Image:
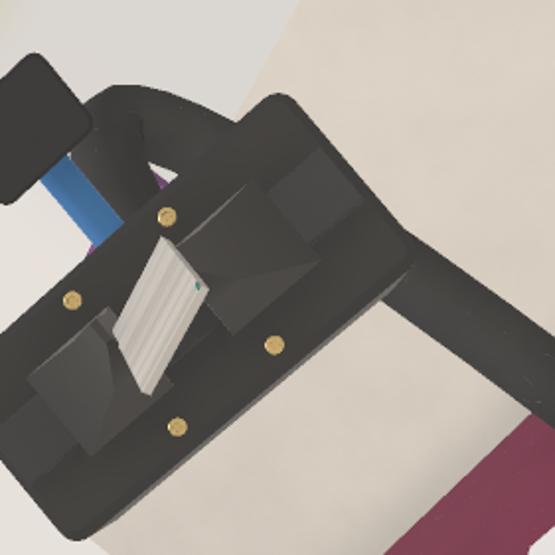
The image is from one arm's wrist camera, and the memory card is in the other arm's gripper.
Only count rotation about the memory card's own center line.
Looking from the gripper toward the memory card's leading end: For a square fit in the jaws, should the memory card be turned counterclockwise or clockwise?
counterclockwise

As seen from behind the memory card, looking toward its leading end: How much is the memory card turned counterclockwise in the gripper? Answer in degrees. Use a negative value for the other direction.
-23

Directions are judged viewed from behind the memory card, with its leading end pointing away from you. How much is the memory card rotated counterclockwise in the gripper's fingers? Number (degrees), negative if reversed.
-23
